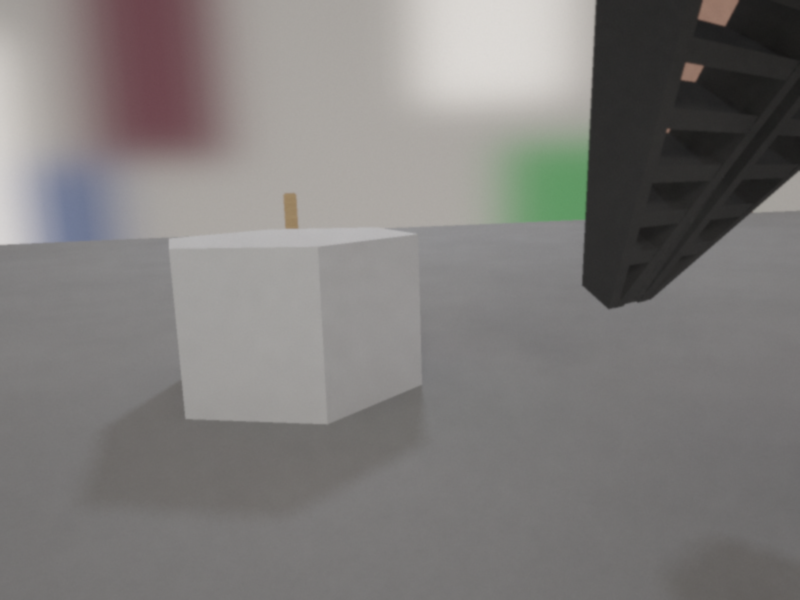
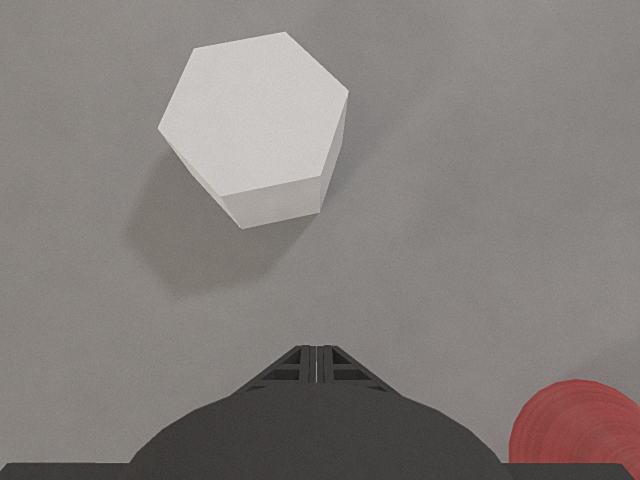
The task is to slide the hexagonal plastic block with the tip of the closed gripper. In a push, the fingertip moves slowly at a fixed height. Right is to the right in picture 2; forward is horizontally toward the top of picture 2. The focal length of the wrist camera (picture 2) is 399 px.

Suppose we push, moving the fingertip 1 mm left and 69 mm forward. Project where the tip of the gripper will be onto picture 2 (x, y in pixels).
(314, 142)

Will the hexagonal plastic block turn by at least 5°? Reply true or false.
true
